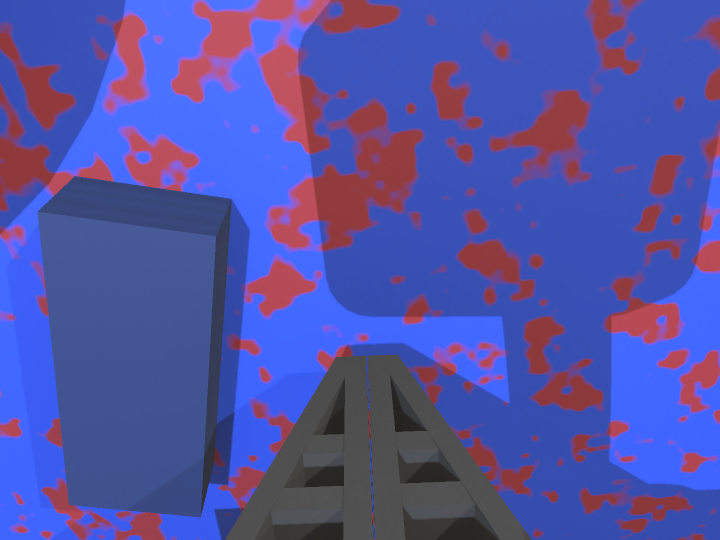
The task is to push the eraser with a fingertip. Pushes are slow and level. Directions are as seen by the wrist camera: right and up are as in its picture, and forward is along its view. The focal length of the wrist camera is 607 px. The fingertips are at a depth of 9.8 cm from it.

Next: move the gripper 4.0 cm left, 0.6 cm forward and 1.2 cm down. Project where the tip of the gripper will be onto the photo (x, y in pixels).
(136, 454)

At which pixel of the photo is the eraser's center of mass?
(144, 363)

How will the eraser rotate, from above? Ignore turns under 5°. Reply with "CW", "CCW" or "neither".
CW
